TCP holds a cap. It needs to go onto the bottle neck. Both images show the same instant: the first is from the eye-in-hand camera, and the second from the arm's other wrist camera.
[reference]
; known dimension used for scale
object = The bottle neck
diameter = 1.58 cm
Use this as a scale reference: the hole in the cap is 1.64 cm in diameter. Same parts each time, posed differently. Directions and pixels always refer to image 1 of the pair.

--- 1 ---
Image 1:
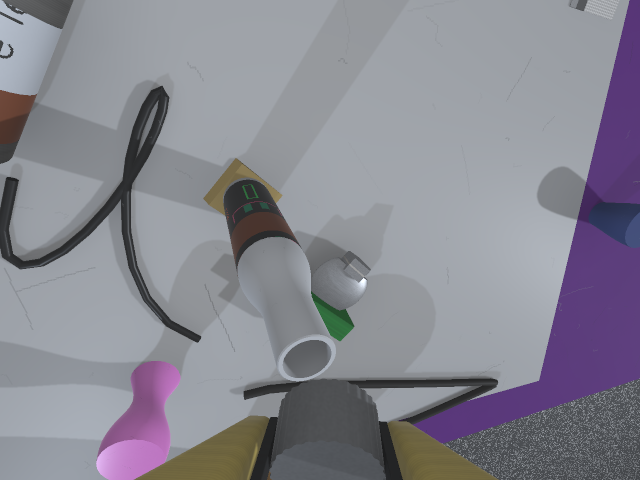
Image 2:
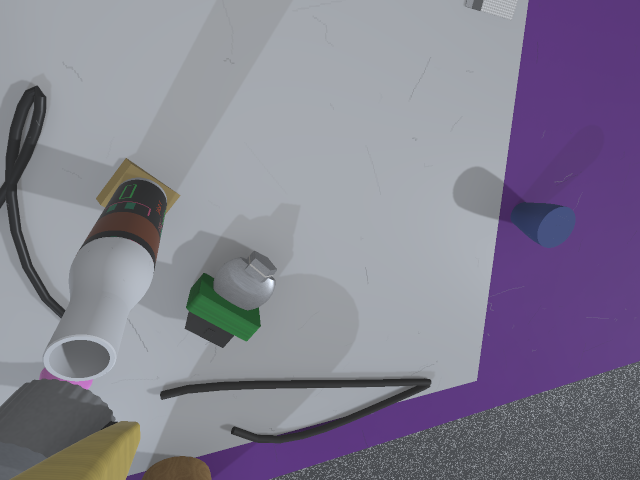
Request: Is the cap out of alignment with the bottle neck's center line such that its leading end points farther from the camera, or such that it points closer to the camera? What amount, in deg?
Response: Farther, 6°
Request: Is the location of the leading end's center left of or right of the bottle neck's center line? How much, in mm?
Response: Right, 0.1 mm
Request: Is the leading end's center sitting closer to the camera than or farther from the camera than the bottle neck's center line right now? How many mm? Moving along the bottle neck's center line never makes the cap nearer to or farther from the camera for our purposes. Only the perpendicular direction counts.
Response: Farther, 1.7 mm

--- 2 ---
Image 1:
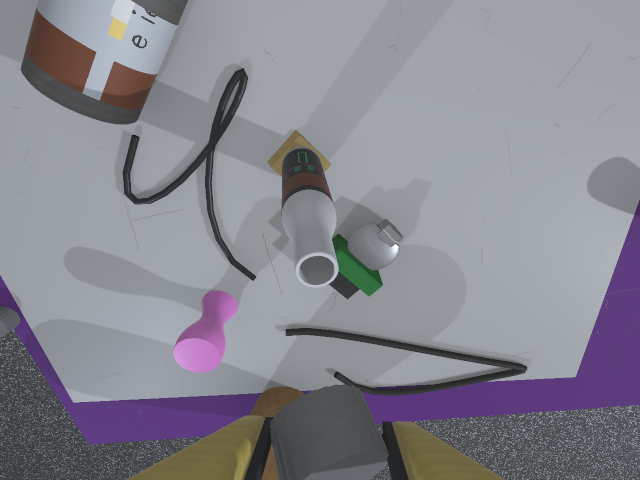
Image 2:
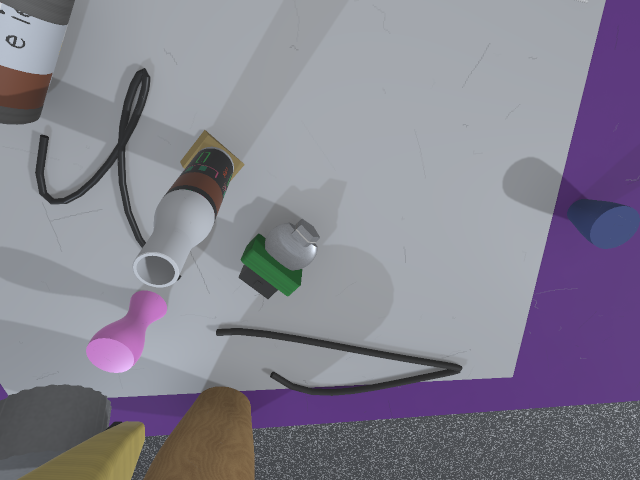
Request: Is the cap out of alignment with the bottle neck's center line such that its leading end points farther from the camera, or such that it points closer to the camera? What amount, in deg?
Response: Closer, 8°
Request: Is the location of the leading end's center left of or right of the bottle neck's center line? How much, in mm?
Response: Left, 4.4 mm
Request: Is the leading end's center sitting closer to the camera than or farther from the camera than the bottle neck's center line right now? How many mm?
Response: Closer, 1.0 mm
